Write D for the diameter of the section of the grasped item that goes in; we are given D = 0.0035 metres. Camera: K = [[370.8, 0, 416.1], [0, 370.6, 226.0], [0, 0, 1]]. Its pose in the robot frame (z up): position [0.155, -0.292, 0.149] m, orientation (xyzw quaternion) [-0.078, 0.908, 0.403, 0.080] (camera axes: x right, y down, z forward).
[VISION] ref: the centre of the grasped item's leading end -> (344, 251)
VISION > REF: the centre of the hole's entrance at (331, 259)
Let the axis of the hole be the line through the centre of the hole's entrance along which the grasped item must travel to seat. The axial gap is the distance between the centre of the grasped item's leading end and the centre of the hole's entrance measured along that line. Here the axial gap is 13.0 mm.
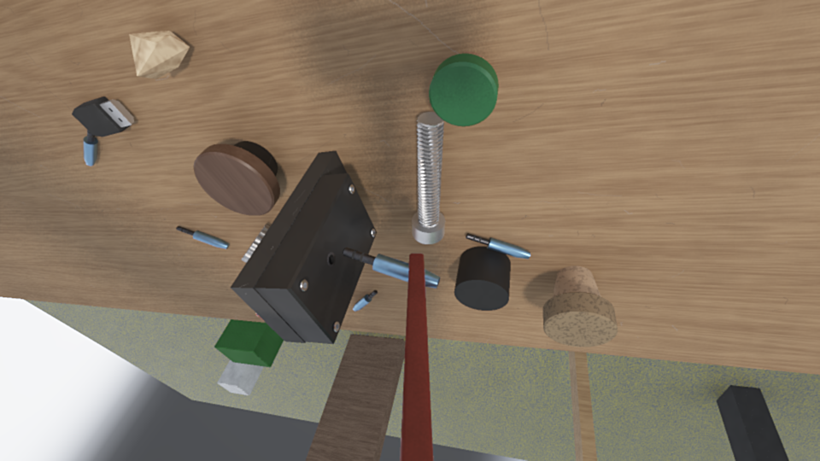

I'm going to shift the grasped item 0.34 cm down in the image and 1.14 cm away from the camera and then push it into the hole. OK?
No. Tilt the grasped item's back end 17.7° up in the image and 6.6° toward the camera, pivoting on its tip. Then make that move, and slide it straight in.
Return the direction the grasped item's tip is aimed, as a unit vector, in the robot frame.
[0.98, 0.06, -0.16]
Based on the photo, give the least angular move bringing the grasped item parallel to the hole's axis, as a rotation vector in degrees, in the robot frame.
[3, -9, 16]
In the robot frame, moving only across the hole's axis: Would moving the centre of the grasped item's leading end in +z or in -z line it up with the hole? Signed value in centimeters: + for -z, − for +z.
+0.47
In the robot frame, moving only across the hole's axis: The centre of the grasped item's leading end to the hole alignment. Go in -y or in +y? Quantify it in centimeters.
+y, 1.03 cm
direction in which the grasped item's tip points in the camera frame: [-0.93, -0.28, 0.23]
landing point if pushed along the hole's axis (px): (315, 251)
